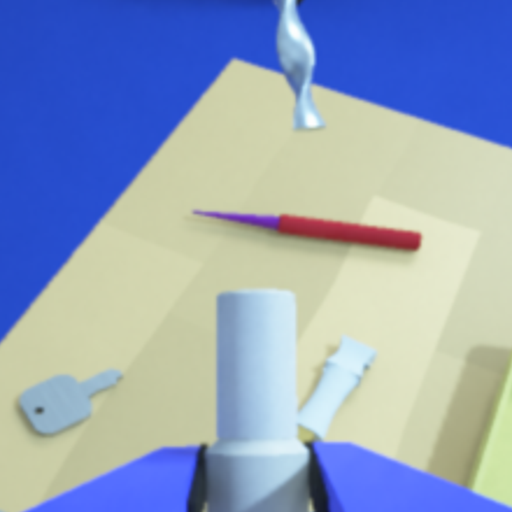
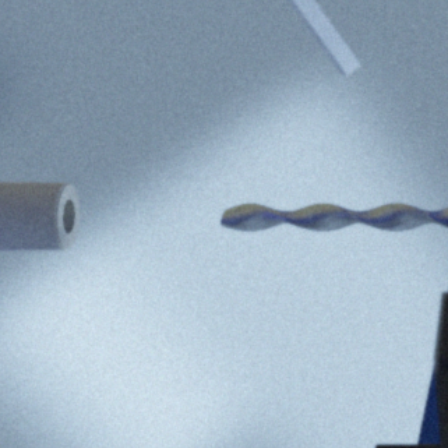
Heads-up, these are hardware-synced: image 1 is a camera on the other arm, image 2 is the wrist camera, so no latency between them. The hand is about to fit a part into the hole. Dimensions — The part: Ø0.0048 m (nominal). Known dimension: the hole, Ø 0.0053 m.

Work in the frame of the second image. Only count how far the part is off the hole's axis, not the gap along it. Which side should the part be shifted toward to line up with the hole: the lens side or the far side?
the lens side
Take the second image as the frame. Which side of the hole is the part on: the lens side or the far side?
the far side
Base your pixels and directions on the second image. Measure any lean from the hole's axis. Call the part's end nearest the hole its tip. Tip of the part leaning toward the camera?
No
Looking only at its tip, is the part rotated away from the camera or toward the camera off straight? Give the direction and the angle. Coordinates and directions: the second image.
Away from the camera, 9°
